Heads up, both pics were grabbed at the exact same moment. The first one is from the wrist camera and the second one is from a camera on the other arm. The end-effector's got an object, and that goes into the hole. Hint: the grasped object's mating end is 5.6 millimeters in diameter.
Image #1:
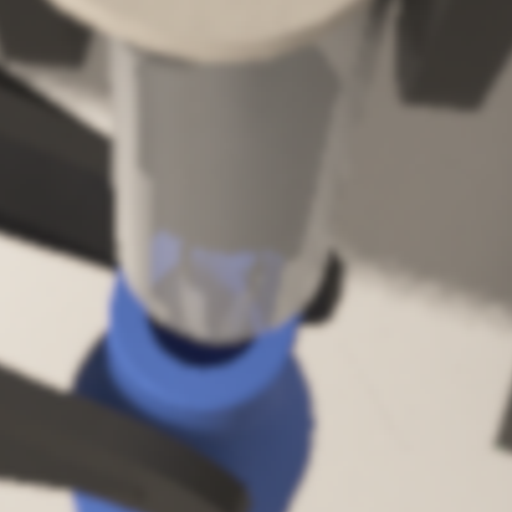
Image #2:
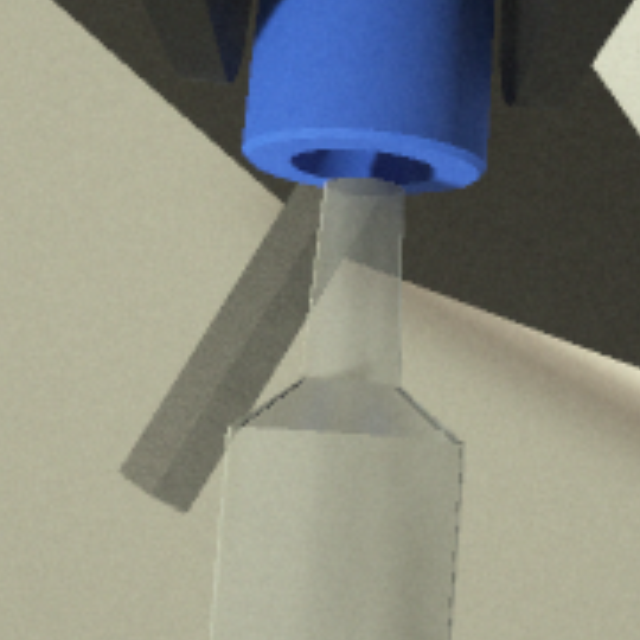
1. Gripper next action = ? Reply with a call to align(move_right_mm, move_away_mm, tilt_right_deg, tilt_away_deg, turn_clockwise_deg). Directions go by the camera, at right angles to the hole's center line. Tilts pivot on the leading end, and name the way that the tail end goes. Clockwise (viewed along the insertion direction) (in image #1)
align(-0.8, 0.1, 1, -1, 0)
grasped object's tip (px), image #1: [215, 311]
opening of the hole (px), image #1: [204, 312]
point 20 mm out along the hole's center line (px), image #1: [217, 218]
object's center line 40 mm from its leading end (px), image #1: [241, 63]
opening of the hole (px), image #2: [363, 167]
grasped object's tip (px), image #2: [363, 187]
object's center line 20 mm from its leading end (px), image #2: [338, 538]
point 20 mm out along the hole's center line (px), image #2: [331, 521]
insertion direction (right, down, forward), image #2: [0.10, -0.97, 0.24]
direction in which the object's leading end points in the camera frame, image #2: [0.08, -0.96, 0.26]
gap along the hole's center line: 1 mm
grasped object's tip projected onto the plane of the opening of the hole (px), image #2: [365, 171]
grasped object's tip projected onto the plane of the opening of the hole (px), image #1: [215, 315]
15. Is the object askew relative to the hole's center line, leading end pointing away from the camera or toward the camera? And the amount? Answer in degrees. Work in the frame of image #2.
away, 1°
